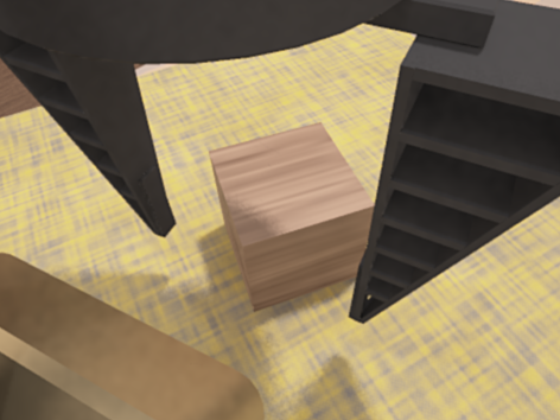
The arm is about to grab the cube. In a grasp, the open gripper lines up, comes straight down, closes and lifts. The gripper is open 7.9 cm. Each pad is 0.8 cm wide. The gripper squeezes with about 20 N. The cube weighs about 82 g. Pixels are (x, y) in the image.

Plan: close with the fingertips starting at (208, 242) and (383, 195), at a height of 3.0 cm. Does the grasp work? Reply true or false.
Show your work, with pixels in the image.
Way in: clear.
The fingers overlap it by 2.1 cm from their tips.
Width at the pads: 5.1 cm
Once gripped, the pads press on it head-on.
Weight: about 82 g
Center of mass: (287, 216), 0.6 cm horizontally from the middle of where it's gripped
The pads can hold that.
Answer: true
